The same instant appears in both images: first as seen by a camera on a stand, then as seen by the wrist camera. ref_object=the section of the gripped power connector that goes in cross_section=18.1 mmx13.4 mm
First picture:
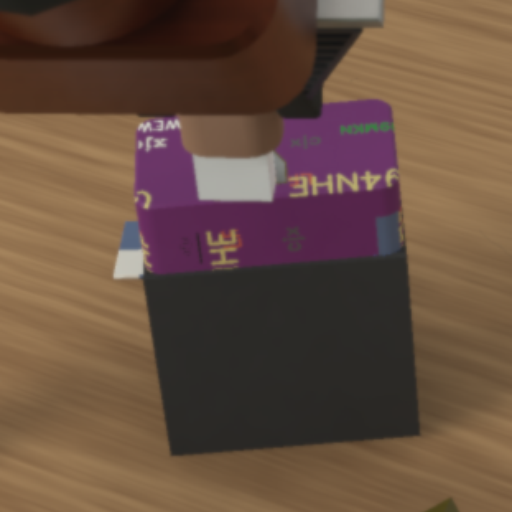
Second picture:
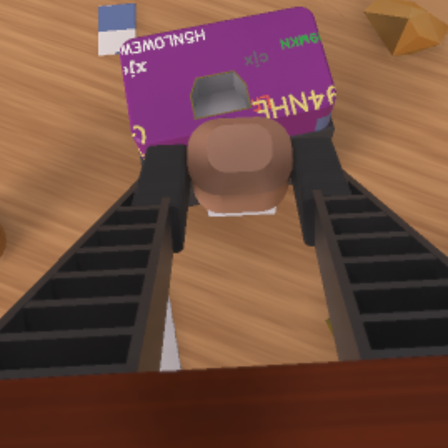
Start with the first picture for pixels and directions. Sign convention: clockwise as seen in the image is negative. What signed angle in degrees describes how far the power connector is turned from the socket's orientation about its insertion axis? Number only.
-9
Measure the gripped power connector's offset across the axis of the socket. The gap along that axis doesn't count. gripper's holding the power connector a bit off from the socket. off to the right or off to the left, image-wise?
to the left
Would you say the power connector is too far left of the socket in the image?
Yes
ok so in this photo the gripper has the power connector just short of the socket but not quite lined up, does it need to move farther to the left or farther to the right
farther to the right
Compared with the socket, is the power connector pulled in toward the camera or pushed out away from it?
Pulled in
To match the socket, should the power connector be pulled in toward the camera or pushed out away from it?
Pushed out
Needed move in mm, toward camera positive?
-41.2 mm
